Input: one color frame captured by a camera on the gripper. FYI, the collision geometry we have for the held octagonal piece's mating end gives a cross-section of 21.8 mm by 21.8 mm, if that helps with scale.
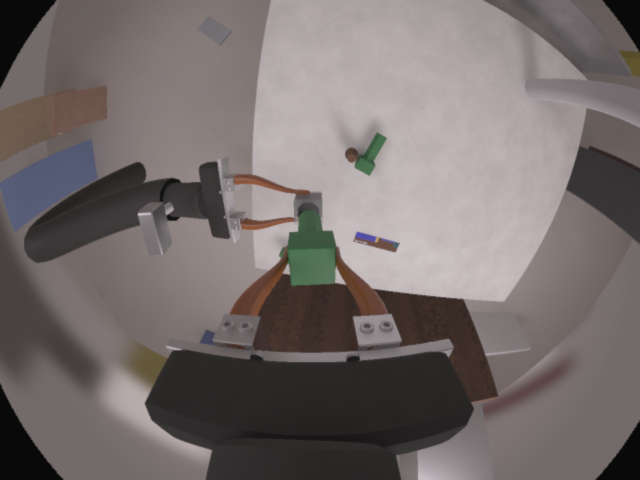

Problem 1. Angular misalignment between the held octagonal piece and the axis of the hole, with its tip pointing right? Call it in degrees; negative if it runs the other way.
-3.3

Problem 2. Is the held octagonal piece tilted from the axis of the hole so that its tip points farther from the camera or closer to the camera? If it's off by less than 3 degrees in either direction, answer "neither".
neither
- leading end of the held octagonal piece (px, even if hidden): (309, 219)
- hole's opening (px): (308, 212)
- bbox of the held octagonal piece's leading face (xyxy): [299, 210, 319, 228]
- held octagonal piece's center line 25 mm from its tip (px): (310, 231)
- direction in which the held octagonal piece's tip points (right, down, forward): [-0.10, -0.48, 0.87]
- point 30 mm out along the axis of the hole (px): (306, 225)
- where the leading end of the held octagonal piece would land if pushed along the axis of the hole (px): (310, 212)
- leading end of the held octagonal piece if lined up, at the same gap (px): (307, 219)
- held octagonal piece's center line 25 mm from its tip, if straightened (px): (308, 231)
